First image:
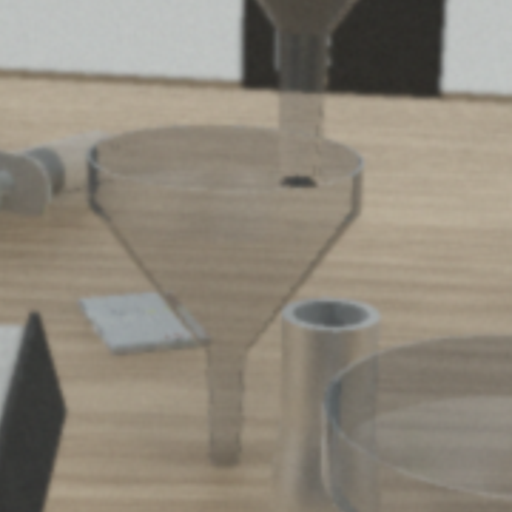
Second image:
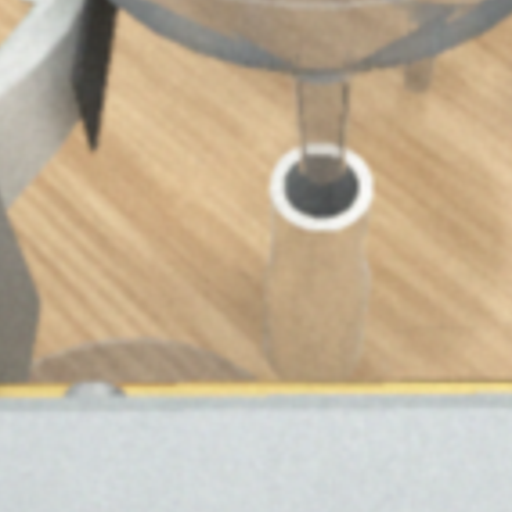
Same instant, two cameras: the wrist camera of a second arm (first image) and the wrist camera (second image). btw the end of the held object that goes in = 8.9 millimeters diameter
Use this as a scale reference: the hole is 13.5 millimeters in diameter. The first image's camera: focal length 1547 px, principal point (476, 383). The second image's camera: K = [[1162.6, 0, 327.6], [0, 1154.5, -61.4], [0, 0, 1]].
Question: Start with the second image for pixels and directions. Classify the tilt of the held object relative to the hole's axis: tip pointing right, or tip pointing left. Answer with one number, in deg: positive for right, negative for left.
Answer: 2
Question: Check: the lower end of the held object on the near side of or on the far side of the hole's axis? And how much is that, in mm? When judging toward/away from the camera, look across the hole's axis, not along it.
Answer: 10.0 mm to the near side
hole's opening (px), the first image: (331, 313)
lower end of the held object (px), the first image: (298, 183)
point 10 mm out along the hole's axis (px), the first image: (332, 259)
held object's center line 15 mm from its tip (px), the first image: (301, 98)
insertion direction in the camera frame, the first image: [-0.07, 0.93, 0.37]
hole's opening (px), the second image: (321, 185)
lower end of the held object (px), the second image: (322, 164)
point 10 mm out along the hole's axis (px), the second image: (323, 152)
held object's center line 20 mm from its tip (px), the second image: (322, 86)
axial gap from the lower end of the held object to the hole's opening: 21.3 mm
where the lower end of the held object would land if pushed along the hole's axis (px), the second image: (318, 236)
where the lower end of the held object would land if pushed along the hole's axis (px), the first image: (296, 298)
